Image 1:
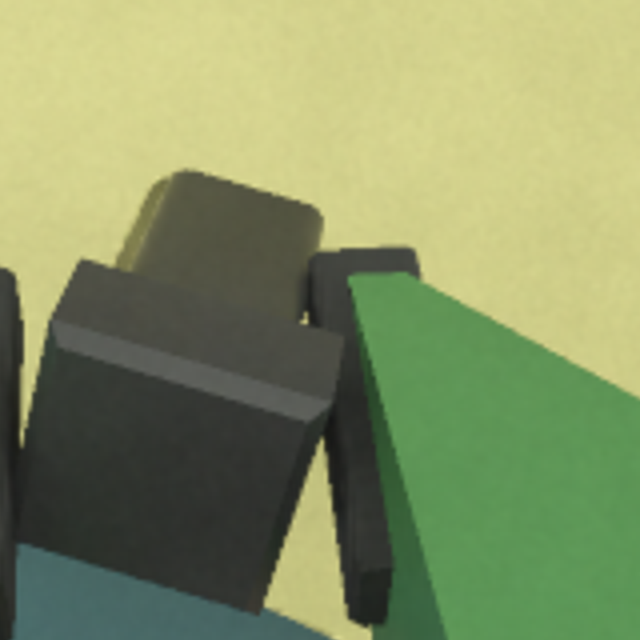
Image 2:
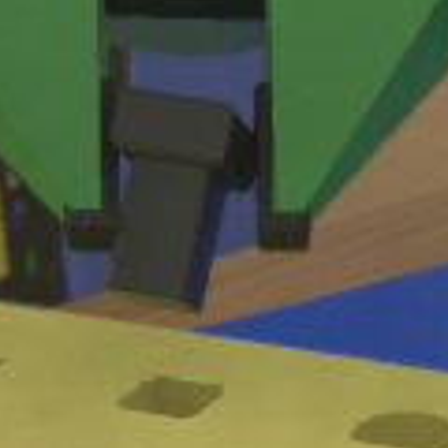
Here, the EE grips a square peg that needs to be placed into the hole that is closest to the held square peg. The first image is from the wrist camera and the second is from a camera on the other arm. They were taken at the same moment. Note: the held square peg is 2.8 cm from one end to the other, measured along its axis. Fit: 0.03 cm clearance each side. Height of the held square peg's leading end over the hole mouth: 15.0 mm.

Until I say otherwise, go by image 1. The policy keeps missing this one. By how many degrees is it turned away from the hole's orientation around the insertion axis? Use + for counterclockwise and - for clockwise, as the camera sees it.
11°

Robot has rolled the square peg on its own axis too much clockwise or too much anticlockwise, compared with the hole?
anticlockwise

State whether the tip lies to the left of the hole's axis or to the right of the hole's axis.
right

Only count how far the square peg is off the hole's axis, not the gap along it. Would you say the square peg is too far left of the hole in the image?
No

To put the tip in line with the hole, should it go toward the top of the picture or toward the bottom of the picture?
down

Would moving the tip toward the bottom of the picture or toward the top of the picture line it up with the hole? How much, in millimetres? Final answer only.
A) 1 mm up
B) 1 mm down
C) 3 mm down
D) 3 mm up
B

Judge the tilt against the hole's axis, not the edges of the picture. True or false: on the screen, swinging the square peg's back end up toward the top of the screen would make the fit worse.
False

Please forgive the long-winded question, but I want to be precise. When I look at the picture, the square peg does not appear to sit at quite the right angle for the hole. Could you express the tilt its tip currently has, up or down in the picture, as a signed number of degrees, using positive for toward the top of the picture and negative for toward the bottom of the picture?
+29°

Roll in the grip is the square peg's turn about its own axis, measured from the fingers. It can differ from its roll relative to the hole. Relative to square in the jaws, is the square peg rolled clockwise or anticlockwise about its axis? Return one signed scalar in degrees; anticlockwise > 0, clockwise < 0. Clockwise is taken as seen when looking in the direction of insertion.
-15
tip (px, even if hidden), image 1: (232, 252)
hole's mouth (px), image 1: (196, 267)
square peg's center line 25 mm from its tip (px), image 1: (165, 453)
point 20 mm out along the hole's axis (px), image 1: (215, 264)
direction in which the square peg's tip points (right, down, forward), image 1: [0.17, -0.46, 0.87]
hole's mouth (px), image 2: (172, 395)
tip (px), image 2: (153, 301)
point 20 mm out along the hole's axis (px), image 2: (162, 265)
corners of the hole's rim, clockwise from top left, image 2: (112, 405), (156, 373), (231, 385), (190, 419)
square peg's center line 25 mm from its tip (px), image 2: (190, 130)
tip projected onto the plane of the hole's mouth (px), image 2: (161, 398)
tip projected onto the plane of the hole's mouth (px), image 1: (215, 256)
